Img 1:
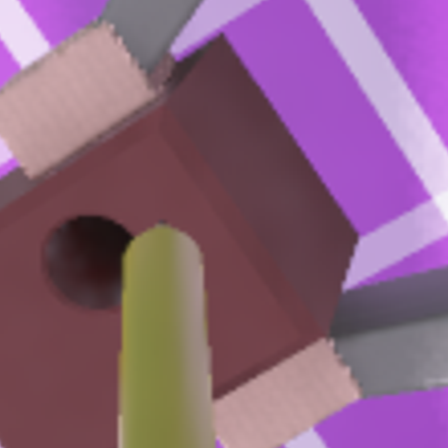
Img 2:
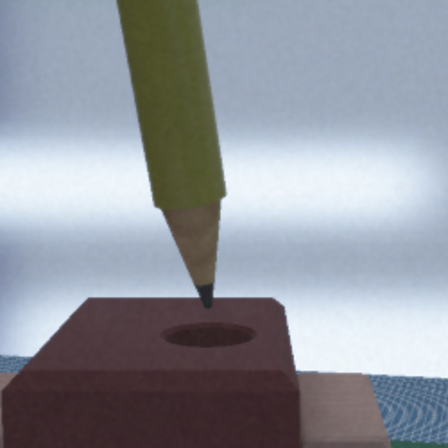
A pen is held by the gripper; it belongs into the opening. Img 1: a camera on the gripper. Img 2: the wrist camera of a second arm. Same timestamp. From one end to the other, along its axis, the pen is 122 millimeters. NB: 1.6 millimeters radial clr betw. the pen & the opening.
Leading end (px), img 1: (162, 224)
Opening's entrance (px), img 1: (93, 264)
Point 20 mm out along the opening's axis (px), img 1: (49, 325)
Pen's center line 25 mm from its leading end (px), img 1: (164, 308)
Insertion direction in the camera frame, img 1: [0.10, -0.39, 0.92]
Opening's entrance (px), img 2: (208, 334)
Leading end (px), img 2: (208, 307)
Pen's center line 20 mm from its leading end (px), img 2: (179, 133)
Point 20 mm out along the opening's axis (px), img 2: (207, 178)
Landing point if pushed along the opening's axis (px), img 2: (208, 360)
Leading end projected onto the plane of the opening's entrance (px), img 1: (173, 207)
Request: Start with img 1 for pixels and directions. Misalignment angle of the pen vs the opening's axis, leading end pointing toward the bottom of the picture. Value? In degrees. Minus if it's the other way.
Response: -2
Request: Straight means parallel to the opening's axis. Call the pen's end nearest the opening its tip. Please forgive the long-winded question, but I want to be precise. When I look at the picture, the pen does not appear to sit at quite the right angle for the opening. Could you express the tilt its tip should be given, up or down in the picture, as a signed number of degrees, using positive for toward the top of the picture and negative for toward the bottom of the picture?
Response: -2°
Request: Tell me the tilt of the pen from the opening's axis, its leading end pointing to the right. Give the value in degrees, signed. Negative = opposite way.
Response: -12
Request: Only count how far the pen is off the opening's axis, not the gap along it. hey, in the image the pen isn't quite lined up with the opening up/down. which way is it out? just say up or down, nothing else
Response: up
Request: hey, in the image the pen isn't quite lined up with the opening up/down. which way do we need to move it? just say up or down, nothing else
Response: down
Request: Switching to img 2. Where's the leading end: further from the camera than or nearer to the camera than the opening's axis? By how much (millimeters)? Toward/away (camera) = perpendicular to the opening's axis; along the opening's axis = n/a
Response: Nearer, 12 mm
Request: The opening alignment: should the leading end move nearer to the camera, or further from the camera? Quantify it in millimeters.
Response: Further, 12 mm
